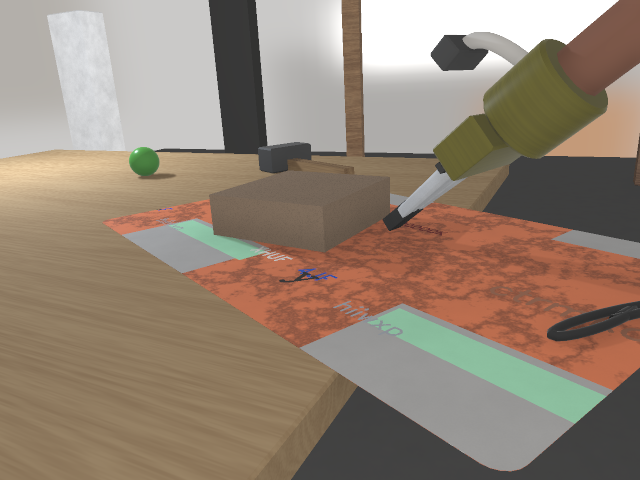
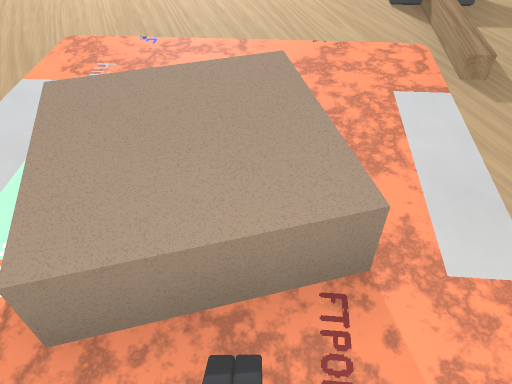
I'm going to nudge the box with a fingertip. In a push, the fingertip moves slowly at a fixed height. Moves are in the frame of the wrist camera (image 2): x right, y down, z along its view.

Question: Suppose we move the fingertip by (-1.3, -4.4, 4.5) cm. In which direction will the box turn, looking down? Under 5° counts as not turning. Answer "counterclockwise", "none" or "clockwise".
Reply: none

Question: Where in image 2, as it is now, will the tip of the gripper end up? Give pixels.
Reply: (213, 245)
